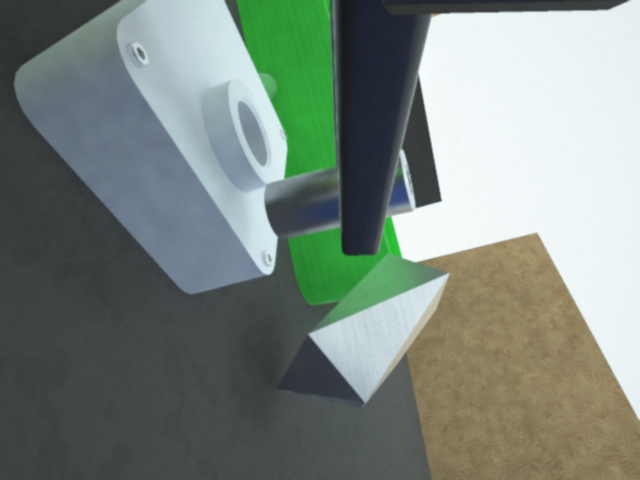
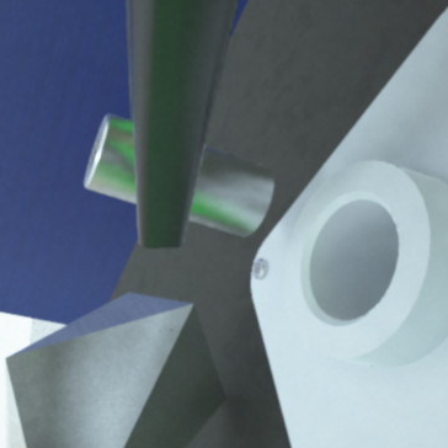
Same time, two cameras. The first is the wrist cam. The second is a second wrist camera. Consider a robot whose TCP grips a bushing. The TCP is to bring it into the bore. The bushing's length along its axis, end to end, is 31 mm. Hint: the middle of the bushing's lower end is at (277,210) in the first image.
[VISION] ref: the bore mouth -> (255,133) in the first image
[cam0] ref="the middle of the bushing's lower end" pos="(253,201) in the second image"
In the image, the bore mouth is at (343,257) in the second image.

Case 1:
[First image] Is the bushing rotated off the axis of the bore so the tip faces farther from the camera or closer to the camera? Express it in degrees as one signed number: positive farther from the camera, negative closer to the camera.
4

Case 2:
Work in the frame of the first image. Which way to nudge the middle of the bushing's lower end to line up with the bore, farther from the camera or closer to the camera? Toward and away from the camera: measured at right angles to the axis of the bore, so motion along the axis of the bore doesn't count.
Farther

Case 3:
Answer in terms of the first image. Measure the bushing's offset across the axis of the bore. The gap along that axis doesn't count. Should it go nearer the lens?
No

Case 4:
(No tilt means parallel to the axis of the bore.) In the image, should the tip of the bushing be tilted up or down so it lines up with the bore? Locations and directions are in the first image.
down

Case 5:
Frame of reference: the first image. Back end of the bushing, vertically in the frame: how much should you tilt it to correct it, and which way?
3°, up

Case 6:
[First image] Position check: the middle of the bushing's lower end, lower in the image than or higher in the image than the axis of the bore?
Lower

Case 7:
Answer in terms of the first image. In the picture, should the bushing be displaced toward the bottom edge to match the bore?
No

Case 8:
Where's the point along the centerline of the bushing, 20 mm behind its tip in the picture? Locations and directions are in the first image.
(360,191)

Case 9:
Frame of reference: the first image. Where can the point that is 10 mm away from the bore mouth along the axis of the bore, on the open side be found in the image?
(291,120)

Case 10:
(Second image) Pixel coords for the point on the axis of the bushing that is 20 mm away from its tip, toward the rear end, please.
(152,168)

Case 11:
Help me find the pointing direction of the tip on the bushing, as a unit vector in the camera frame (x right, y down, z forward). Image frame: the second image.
[0.95, 0.28, 0.15]

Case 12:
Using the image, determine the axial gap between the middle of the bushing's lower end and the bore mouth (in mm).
3.3

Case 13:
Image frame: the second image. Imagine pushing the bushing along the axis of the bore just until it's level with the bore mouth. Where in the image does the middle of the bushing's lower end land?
(269,205)

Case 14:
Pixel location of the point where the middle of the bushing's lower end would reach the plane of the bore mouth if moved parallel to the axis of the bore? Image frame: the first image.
(264,214)

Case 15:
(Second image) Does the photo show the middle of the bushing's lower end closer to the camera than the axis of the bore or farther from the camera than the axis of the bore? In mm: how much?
23.7 mm farther
